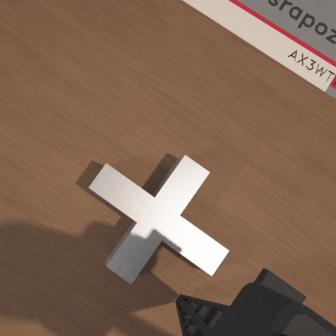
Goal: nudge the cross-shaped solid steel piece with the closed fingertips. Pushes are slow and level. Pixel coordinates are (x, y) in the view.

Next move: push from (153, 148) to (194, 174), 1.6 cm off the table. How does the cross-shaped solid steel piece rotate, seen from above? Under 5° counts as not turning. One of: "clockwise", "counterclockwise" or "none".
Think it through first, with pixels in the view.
In the view, it goes mostly right.
The center of mass is at (155, 218).
The push's line passes above the center of mass.
Pushing right, above the center of mass, turns it clockwise.
Answer: clockwise
